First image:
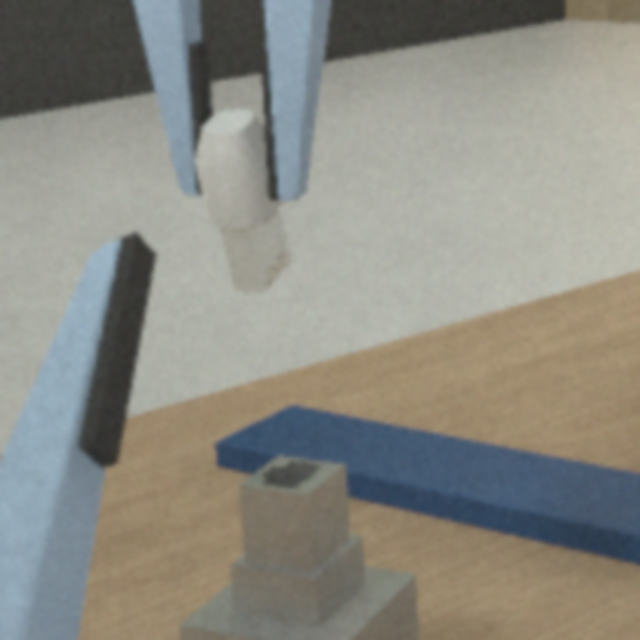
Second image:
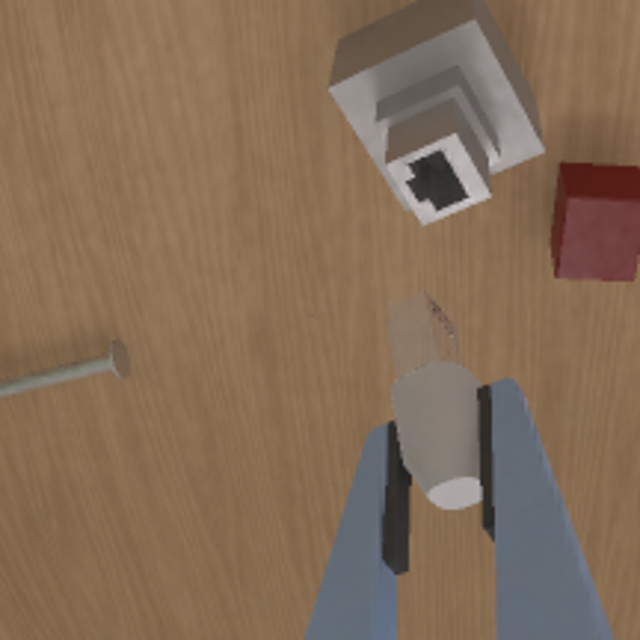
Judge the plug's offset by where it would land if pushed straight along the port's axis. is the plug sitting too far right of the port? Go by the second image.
no

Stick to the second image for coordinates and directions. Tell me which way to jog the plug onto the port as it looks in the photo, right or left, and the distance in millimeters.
Right, 3 millimeters

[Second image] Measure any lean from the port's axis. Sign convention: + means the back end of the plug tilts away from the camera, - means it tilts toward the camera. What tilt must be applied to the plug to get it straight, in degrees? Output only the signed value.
-15

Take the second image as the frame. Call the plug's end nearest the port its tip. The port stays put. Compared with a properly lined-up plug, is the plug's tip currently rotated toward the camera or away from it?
The tip is rotated 15° toward the camera.

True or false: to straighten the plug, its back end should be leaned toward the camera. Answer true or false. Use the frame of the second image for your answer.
true

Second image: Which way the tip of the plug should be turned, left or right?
It should be turned to the right.

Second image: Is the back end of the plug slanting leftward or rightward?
It slants rightward.

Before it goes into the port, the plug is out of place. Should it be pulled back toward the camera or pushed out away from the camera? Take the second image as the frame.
Pulled back

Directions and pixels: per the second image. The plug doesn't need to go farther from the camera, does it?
No, it doesn't.
